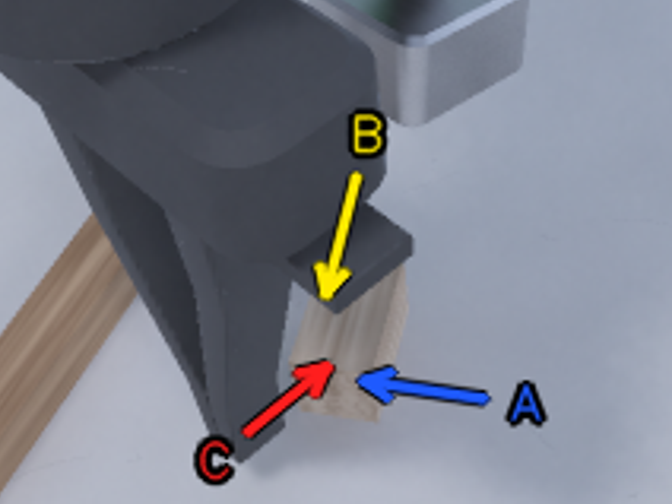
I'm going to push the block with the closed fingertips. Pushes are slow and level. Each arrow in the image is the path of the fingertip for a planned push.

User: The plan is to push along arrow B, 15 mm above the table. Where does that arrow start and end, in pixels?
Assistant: From [356, 176] to [326, 294]

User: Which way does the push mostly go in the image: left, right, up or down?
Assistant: down

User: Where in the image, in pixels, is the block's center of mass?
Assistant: [351, 334]

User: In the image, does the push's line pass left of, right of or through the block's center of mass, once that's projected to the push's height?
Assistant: Left of it

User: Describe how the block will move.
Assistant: It slides, and turns counterclockwise by about 20° (seen from above).
